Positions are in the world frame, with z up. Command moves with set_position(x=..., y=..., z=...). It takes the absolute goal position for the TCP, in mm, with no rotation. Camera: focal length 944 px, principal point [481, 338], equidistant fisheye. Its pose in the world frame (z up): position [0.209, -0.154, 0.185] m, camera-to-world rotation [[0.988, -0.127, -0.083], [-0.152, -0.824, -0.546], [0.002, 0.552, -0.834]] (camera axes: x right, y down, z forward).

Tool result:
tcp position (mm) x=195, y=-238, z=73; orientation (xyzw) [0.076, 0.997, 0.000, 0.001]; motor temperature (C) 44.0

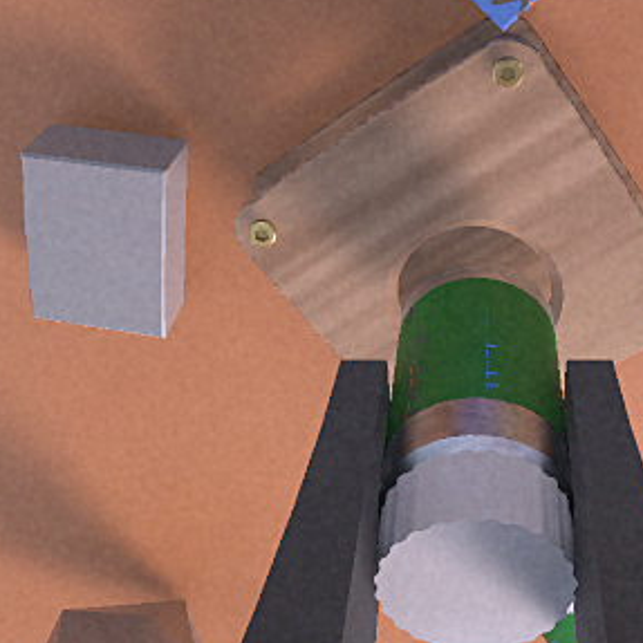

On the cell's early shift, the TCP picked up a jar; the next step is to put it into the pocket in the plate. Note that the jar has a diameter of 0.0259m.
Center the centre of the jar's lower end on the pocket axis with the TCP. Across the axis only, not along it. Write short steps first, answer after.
Now at x=195, y=-238, z=73
Move by x=-1, y=0, z=0
x: 195 - 1 = 194
y: -238 + 0 = -238
z: 73 + 0 = 73
Answer: set_position(x=194, y=-238, z=73)
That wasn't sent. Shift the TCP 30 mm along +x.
set_position(x=225, y=-238, z=73)
